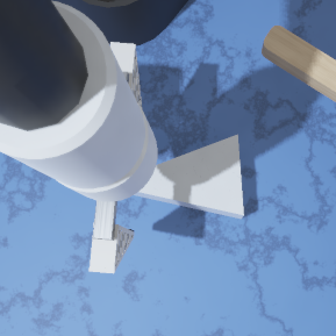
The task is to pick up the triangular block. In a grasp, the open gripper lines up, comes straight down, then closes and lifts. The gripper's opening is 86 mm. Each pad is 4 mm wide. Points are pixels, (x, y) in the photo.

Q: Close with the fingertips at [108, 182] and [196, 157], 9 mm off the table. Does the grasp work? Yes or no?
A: No
